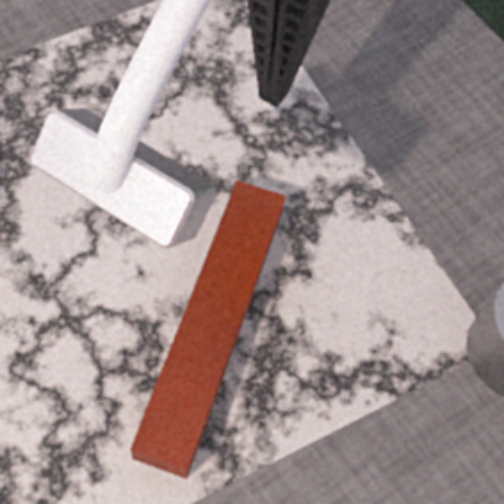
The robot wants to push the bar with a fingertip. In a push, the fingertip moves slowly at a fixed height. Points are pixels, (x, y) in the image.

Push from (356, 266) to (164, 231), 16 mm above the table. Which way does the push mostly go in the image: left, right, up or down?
left

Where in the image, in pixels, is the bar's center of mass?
(212, 321)

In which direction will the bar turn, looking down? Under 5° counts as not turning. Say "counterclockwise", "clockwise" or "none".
counterclockwise
